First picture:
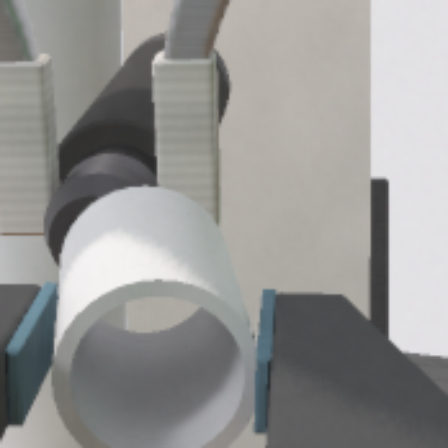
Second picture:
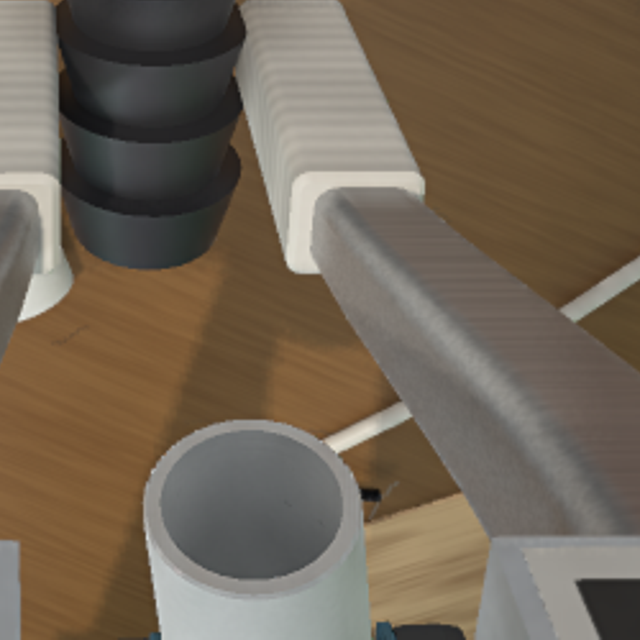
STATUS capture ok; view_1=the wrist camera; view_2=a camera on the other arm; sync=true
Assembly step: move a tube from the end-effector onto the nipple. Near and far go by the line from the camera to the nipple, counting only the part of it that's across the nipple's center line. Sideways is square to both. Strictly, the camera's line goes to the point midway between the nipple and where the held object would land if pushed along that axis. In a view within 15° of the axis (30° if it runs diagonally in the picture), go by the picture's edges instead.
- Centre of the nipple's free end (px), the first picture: (94, 240)
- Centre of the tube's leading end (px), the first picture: (145, 267)
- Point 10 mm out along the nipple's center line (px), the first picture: (83, 261)
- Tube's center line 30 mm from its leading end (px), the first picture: (155, 356)
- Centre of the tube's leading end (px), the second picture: (250, 500)
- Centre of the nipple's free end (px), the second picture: (144, 224)
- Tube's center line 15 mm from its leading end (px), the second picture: (264, 620)
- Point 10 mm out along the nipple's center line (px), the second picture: (142, 320)
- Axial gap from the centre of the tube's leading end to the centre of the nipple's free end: 26.5 mm
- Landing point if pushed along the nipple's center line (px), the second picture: (266, 251)
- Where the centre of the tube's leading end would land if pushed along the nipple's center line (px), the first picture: (165, 212)
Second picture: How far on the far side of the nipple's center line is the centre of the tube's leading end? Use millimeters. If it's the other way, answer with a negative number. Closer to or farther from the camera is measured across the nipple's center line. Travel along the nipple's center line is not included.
-2.4
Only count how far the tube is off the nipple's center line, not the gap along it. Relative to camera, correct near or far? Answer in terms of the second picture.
Far
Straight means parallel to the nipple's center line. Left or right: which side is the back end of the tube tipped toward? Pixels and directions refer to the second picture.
Right
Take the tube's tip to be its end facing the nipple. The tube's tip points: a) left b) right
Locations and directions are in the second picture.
a
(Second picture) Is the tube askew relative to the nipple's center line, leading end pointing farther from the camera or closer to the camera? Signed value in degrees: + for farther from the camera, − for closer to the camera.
-2
